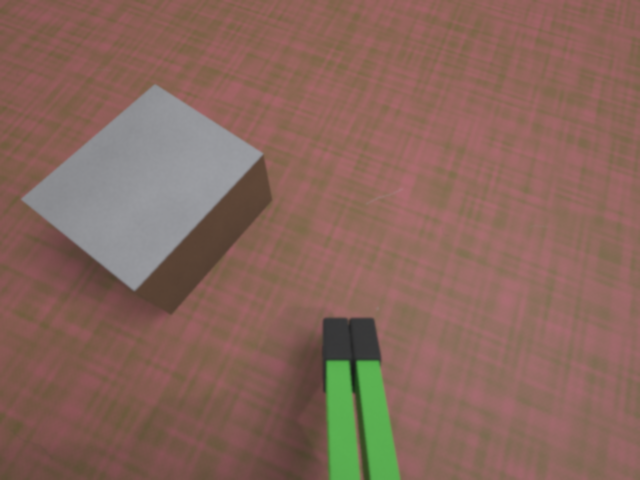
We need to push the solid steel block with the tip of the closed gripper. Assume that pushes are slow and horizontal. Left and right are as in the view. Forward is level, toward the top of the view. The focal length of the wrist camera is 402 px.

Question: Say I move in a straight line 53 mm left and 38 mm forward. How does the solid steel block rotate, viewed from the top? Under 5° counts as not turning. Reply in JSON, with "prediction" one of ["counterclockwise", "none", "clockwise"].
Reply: {"prediction": "none"}

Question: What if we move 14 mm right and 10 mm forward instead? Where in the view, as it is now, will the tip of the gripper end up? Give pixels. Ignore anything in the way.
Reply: (393, 300)

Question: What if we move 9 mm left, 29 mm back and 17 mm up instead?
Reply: (316, 454)
